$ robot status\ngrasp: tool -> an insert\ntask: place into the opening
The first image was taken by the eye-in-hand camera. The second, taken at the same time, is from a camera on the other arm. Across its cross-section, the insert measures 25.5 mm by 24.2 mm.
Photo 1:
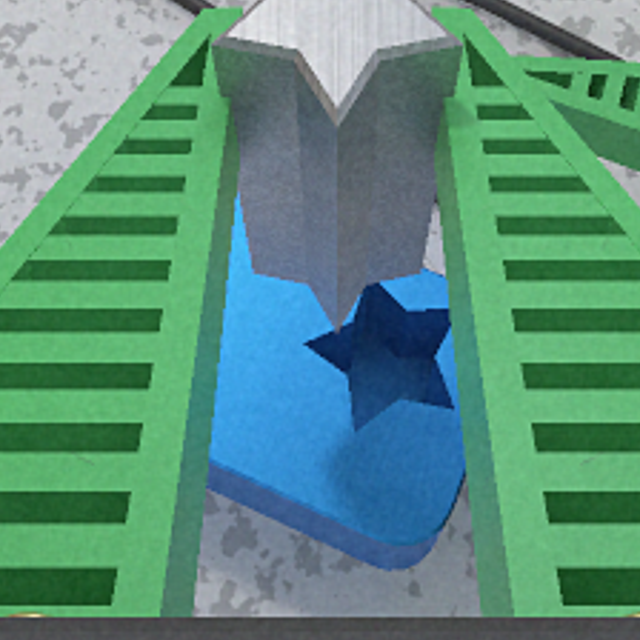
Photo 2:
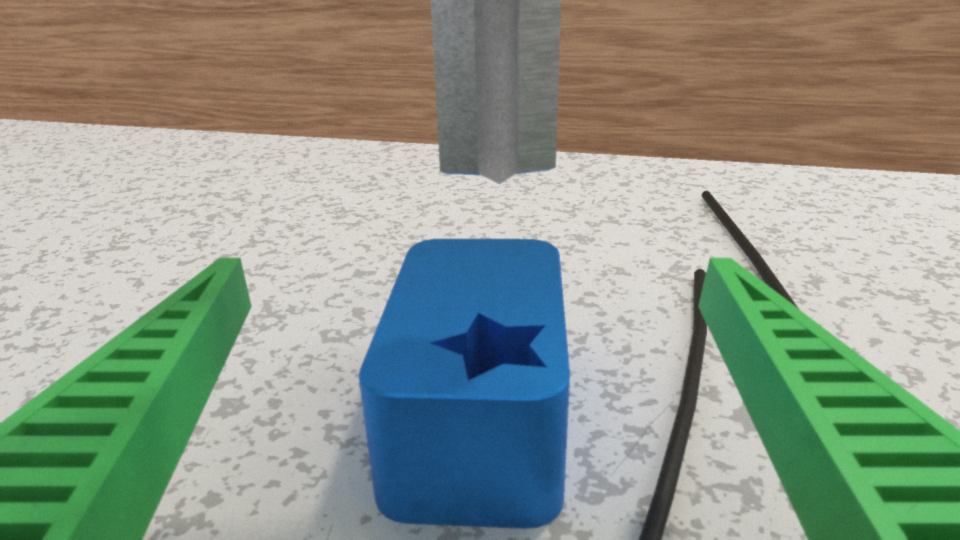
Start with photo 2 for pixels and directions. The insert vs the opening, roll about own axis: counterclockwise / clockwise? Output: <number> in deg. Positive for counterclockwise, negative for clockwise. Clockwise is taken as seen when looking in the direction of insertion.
+24

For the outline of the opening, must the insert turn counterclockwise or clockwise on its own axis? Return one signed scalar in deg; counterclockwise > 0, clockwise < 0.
-24

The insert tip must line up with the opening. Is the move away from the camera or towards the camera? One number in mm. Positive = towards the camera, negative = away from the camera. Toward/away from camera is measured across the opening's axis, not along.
+10.4

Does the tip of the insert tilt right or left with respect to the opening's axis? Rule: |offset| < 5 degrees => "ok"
ok

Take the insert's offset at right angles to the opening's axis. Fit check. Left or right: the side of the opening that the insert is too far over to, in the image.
Right
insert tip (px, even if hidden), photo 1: (337, 249)
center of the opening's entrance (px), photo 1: (388, 351)
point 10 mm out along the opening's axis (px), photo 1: (390, 336)
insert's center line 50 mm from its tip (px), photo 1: (337, 102)
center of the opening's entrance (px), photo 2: (493, 344)
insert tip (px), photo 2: (497, 167)
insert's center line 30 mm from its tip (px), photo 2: (495, 25)
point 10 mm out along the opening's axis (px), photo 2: (492, 307)
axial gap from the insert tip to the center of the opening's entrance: 40.4 mm
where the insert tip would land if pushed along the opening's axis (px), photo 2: (498, 321)
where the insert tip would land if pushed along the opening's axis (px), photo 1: (337, 325)

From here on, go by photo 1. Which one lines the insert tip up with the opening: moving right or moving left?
right

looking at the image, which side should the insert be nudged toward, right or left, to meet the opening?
right
